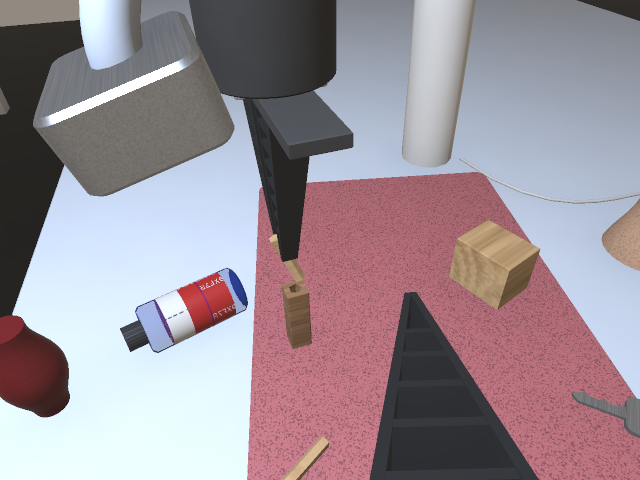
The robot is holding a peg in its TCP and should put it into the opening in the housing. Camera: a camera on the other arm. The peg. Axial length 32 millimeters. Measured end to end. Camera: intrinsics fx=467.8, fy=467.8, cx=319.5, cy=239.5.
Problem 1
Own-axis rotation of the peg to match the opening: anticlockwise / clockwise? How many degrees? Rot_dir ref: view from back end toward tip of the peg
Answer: Can't tell exactly from this view: somewhere between 25.0° clockwise and 5.0° anticlockwise. I'd look again from closer, or from another side.
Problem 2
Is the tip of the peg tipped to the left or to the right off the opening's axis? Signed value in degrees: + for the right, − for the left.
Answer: 21.9
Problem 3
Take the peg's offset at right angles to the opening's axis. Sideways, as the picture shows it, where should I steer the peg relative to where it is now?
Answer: Further left
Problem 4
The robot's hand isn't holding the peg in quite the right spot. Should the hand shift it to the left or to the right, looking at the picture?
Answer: It should shift it to the left.
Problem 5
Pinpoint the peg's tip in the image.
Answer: (299, 277)
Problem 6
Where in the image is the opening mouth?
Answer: (295, 288)
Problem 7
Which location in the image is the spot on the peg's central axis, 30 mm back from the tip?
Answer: (276, 241)
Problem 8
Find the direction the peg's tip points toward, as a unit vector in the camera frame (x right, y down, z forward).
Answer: [0.40, 0.70, 0.59]
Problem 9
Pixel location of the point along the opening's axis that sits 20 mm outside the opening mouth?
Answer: (293, 263)
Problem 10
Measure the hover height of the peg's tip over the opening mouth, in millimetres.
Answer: 8.9 mm
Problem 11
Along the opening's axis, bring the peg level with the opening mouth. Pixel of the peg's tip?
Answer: (300, 288)
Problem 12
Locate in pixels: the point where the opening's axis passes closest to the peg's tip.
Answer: (294, 277)
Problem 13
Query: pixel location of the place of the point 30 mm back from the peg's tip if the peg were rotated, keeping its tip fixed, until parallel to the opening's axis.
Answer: (296, 237)
